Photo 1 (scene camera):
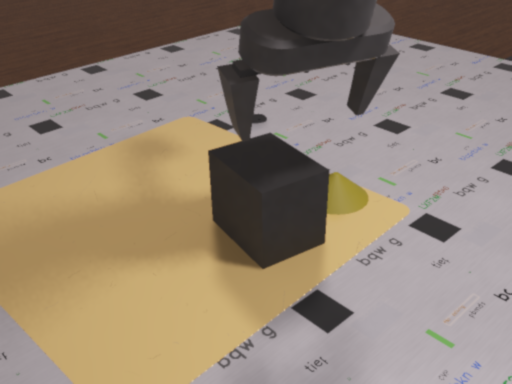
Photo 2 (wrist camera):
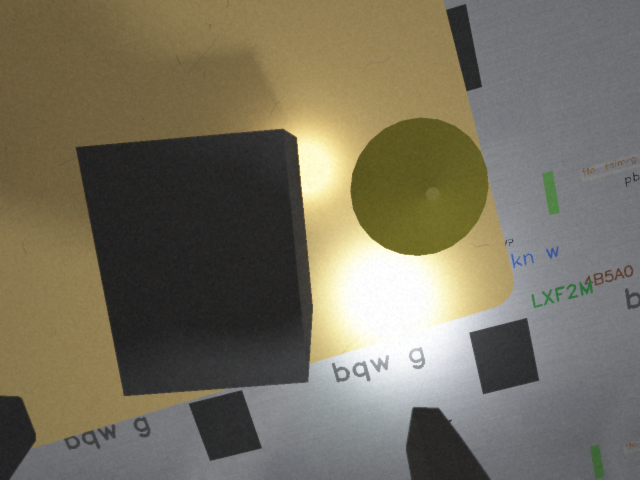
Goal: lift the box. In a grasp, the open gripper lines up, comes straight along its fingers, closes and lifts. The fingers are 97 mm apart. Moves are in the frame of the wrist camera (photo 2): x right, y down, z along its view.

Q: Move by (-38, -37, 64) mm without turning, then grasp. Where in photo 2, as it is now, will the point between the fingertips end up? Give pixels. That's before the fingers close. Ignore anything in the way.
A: (162, 263)

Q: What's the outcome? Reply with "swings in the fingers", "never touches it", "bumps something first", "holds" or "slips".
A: bumps something first
